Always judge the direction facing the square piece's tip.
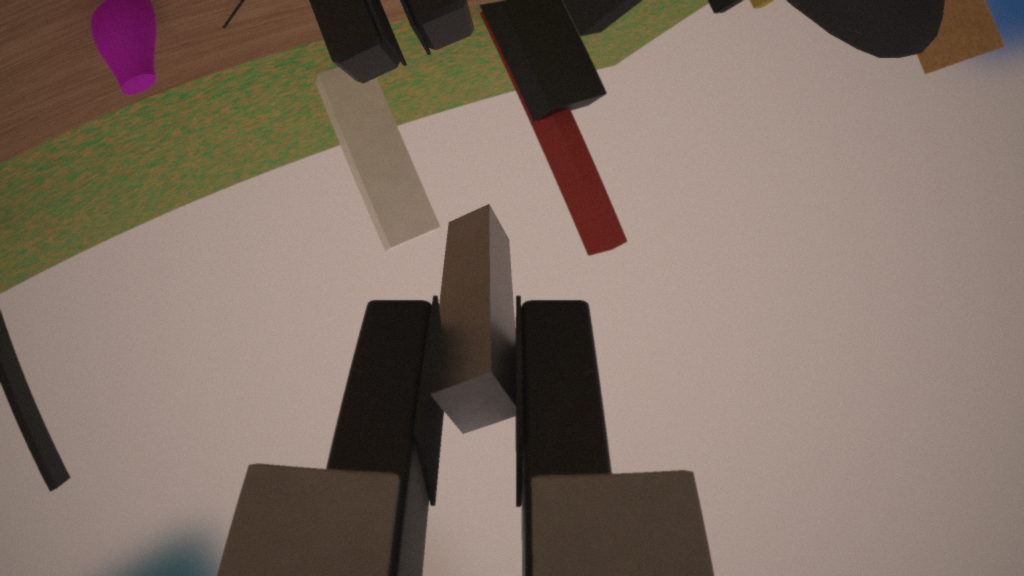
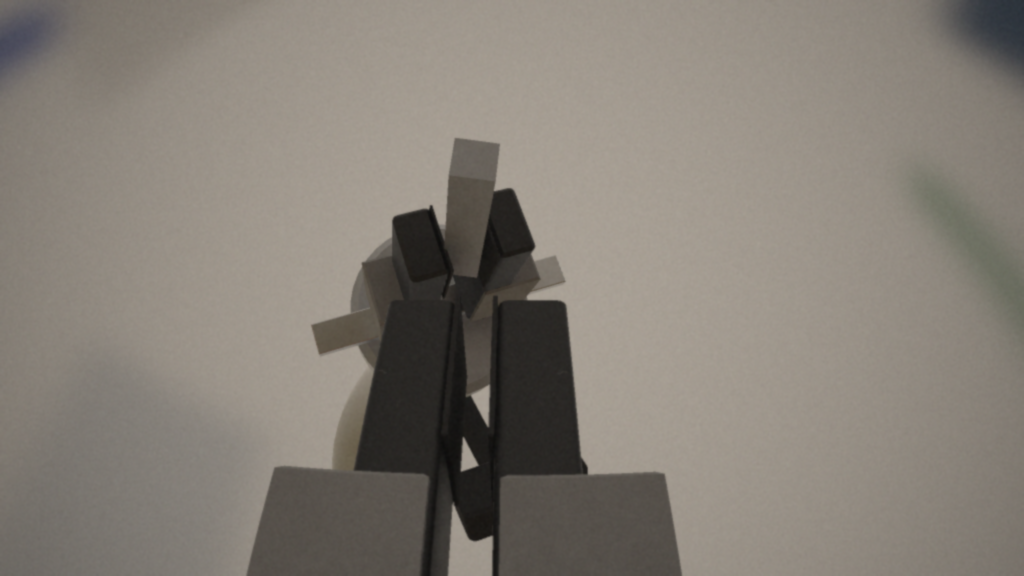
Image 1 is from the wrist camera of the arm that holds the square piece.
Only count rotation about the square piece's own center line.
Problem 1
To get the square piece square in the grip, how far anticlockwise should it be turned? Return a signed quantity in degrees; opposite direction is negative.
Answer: 25
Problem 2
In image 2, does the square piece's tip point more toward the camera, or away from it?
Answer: Toward
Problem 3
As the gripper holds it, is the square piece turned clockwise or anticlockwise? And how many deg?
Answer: 25° clockwise
